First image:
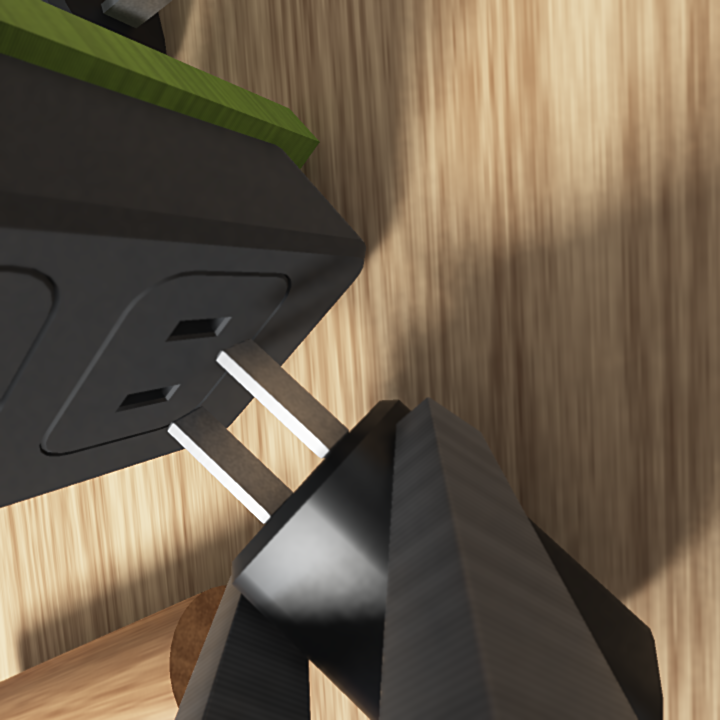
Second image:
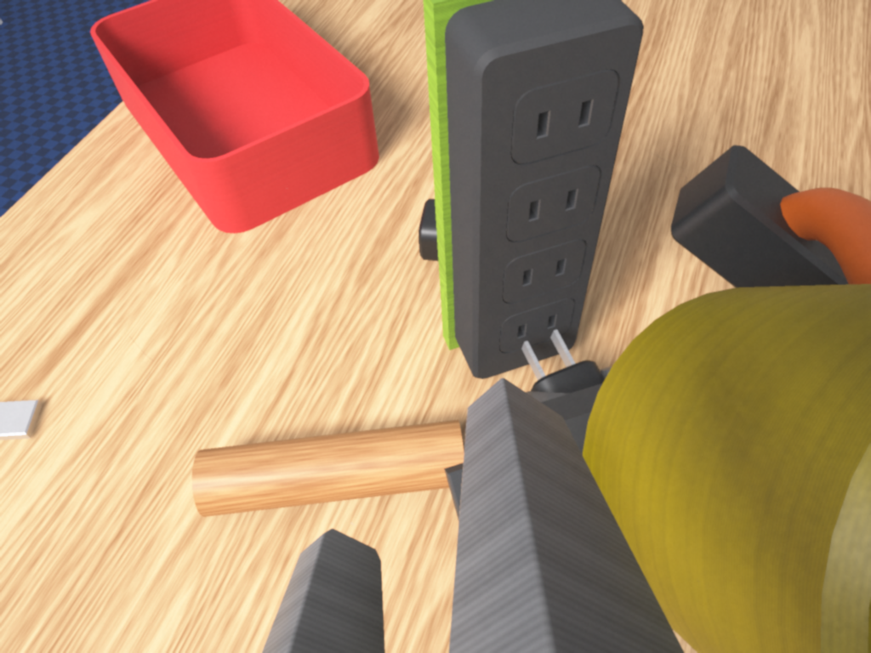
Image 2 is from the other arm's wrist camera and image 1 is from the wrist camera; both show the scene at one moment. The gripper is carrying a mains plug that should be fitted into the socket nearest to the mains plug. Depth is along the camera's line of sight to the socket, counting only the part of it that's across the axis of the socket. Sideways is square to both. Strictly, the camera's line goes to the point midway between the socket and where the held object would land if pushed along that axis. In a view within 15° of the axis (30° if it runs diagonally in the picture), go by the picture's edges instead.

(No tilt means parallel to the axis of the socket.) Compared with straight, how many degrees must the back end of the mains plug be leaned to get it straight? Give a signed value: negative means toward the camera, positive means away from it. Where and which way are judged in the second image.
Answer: -13°
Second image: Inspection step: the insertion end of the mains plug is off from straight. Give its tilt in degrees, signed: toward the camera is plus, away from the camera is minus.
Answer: 13°
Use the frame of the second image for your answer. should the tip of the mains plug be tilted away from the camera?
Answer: yes
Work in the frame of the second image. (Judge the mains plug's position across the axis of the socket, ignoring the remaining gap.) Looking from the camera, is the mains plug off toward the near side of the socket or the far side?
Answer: Far side
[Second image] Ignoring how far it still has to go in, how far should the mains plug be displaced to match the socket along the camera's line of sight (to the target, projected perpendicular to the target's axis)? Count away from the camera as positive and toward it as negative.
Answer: -3.2 mm
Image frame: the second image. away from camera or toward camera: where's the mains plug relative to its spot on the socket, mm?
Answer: away from camera, 3.2 mm
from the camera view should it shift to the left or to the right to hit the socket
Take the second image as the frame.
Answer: to the right
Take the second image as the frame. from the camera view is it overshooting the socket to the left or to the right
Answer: to the left
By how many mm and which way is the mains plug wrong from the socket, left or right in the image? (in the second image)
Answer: 1.6 mm left
